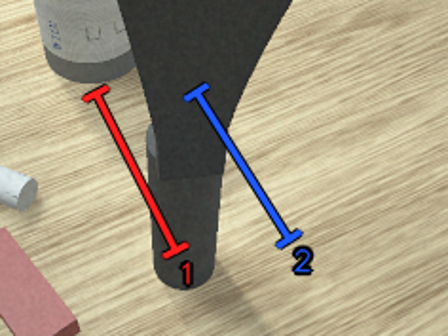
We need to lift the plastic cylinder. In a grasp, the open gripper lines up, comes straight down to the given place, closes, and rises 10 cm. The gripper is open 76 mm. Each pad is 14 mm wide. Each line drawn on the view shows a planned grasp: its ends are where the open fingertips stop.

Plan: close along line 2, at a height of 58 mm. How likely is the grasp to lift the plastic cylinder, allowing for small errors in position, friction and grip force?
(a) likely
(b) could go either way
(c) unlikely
c
